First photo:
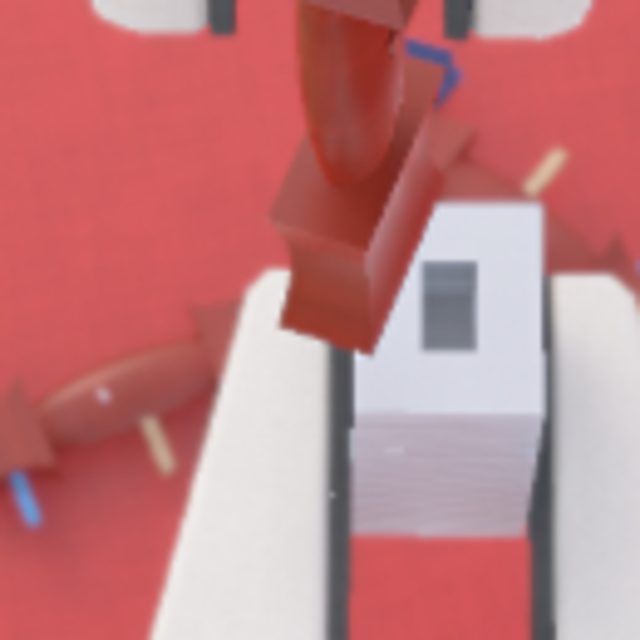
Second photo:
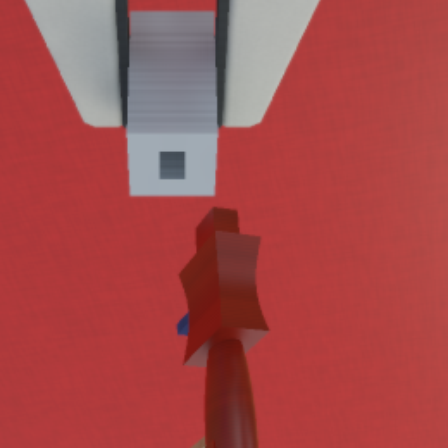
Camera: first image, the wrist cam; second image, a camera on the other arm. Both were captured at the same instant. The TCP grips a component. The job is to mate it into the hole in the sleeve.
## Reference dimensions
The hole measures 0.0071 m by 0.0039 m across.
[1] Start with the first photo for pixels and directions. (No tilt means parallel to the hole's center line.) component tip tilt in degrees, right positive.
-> 2.6
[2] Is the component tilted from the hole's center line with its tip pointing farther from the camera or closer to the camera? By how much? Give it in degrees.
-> closer, 4.7 degrees
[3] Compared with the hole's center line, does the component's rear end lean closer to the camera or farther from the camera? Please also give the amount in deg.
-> farther, 4.7 degrees
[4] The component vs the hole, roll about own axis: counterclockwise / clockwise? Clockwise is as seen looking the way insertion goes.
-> clockwise
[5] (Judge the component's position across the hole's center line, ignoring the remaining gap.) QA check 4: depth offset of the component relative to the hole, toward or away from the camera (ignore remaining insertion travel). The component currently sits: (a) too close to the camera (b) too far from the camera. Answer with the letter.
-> a
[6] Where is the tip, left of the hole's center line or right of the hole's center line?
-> left
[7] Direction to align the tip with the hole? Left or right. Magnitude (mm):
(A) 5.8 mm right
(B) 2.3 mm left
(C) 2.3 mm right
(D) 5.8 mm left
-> A
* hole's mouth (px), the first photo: (449, 306)
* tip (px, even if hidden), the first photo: (364, 296)
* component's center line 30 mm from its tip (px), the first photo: (352, 43)
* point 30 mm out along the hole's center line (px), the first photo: (467, 106)
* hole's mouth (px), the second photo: (172, 165)
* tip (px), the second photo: (216, 218)
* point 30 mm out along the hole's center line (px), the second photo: (172, 347)
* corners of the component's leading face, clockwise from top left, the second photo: (212, 205), (237, 209), (219, 231), (195, 227)
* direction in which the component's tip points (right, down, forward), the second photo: [-0.04, -0.85, 0.52]
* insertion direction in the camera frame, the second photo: [0.00, -0.80, 0.59]
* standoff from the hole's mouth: 12.8 mm
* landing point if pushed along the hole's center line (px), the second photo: (214, 144)
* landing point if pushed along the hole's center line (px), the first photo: (361, 374)
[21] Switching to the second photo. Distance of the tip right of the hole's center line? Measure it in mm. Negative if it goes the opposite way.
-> +6.2
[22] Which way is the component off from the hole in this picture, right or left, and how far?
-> Right, 6.2 mm
